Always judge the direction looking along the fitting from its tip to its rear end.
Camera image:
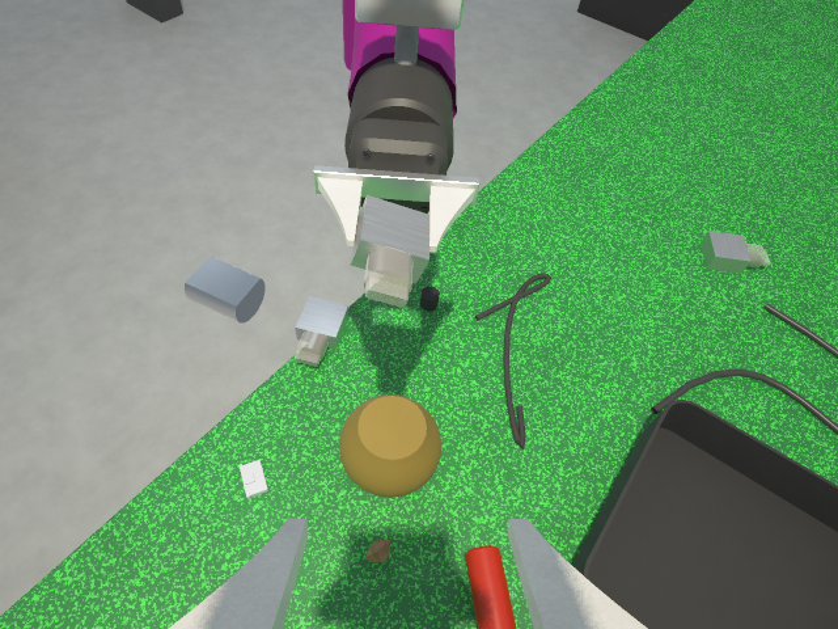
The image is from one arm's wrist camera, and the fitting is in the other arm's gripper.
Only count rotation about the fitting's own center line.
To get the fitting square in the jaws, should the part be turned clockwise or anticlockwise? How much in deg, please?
17° anticlockwise
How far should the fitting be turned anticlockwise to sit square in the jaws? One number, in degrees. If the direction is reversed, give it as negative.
+17
